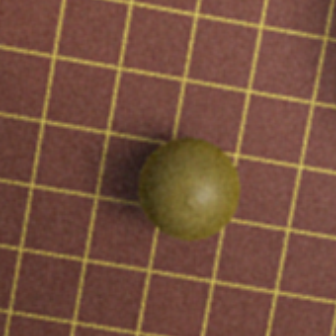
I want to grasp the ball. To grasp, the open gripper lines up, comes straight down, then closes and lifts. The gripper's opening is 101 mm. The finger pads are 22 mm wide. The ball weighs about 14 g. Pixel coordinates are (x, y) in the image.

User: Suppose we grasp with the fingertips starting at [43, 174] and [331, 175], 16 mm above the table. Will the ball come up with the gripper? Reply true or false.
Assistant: true
